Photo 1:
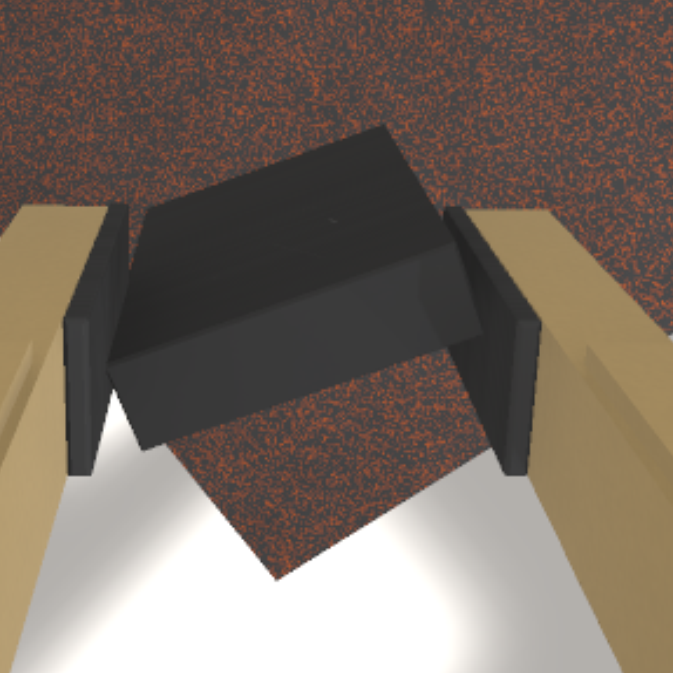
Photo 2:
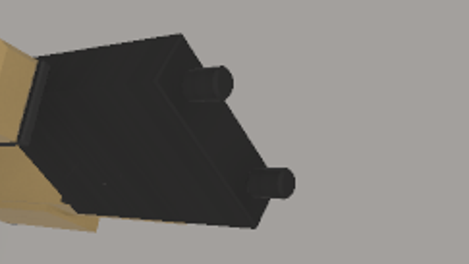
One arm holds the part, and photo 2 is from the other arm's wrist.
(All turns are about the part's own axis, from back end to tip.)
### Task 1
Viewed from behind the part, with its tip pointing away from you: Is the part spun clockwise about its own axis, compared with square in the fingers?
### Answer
No
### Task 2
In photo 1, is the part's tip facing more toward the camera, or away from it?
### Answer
Away
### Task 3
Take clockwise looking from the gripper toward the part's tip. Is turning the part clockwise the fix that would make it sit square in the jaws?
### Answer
Yes
